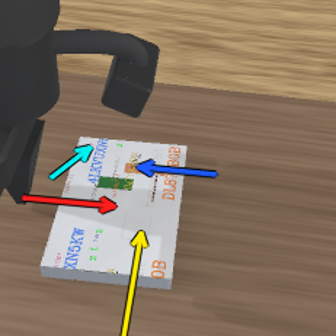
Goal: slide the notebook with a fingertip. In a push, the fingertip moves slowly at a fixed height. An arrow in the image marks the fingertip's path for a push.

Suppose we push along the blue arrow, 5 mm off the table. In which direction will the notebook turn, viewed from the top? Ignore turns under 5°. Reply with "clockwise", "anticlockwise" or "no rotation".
anticlockwise

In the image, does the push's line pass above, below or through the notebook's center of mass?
Above it

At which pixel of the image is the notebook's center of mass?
(120, 205)

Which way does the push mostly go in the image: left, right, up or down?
left

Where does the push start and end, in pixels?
From (214, 174) to (139, 167)
